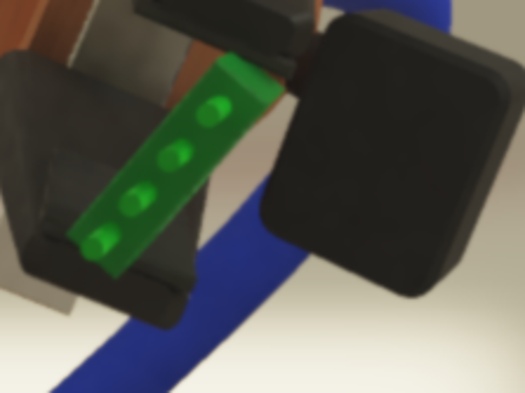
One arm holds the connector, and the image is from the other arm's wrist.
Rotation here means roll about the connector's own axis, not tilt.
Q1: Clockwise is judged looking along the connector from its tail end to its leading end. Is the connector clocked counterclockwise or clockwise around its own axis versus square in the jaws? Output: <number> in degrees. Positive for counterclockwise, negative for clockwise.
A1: +16
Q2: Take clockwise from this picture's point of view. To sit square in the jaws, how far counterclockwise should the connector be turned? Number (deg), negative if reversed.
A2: +16
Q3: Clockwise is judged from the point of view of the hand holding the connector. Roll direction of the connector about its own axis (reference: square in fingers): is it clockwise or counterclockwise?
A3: counterclockwise
